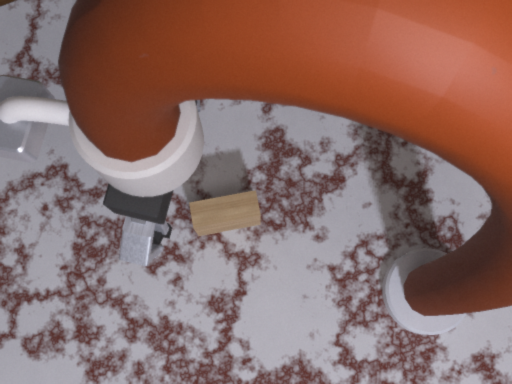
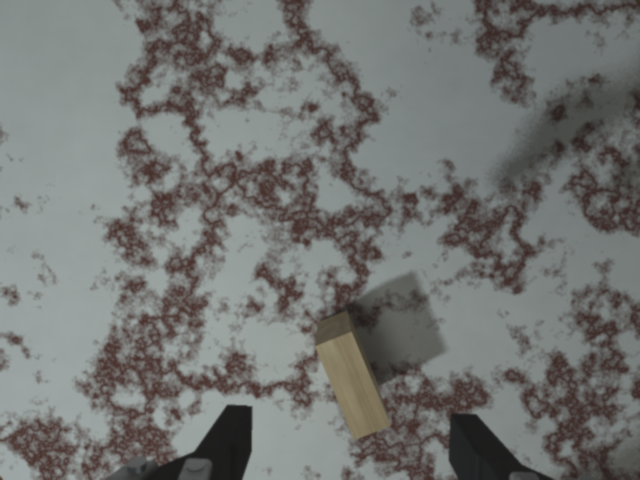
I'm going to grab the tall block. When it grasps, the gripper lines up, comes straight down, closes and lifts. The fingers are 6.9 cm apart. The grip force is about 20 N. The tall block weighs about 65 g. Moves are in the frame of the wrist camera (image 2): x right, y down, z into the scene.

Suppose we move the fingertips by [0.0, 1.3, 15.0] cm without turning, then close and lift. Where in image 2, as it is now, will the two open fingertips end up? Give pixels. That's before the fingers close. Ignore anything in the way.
[288, 346] and [380, 349]

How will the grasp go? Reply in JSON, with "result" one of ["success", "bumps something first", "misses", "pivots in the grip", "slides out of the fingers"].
{"result": "success"}

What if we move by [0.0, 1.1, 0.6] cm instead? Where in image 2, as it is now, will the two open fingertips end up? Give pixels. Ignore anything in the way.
[255, 449] and [443, 457]

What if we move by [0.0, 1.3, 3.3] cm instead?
[265, 419] and [423, 426]

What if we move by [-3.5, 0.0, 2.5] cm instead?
[180, 398] and [345, 404]

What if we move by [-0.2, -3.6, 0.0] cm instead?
[245, 327] and [442, 334]
